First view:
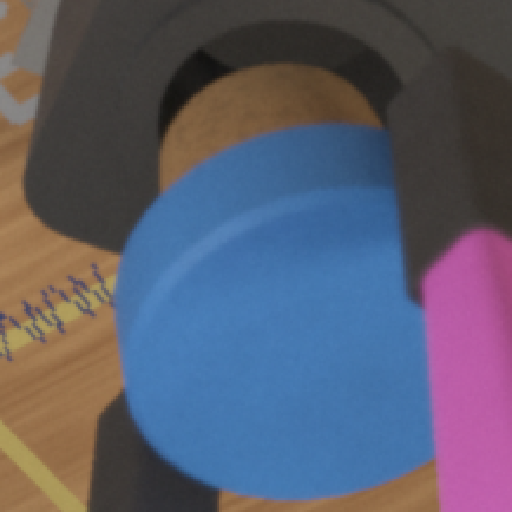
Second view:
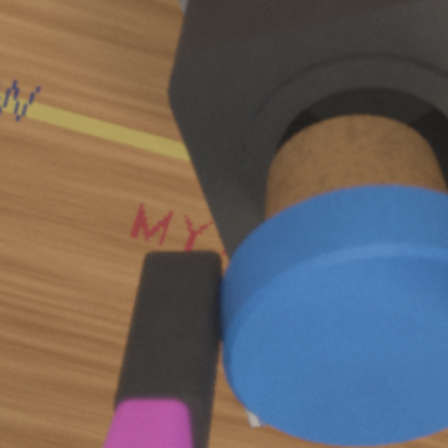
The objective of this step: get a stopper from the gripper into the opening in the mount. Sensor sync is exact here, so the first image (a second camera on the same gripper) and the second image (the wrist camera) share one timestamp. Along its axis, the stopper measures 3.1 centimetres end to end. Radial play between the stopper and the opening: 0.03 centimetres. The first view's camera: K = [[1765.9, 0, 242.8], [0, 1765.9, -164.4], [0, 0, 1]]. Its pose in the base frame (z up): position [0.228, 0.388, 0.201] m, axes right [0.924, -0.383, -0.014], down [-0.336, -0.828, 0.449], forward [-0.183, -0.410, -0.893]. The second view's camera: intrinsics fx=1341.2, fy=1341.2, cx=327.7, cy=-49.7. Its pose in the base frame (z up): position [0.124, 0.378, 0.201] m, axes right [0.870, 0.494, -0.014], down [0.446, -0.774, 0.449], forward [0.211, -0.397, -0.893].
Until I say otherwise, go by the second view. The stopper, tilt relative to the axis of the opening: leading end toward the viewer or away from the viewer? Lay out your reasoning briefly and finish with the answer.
If it were straight, the stopper would be seen about 36° from end-on
It's seen about 45° from end-on
Its rear end leans 45 - 36 = 9° away from the viewer, so its leading end points toward the viewer
=> Toward
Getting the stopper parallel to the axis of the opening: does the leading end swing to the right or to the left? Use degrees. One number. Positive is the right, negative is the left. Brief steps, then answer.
Leading end at (352, 179)
30 mm back along its center line: (376, 347)
If it were straight, that would be at (353, 322)
The difference has a component of 23.1 px to the right
At about 7.9 px/mm, that's 23.1 / 7.9 = 2.9 mm
Its rear end leans asin(2.9 / 30) = 6° that way, so its leading end points to the left
=> 6
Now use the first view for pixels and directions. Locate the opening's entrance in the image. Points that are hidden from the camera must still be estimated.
(285, 127)
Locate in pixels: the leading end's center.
(270, 156)
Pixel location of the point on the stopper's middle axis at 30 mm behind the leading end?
(326, 347)
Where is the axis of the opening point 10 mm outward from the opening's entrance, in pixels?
(286, 183)
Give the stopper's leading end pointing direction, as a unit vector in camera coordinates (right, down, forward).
[-0.17, -0.45, 0.88]
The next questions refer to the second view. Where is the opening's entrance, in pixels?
(371, 169)
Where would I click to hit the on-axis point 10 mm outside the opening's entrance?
(372, 211)
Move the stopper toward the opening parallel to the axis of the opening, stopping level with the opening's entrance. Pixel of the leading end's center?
(352, 169)
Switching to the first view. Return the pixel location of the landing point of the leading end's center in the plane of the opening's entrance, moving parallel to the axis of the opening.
(270, 143)
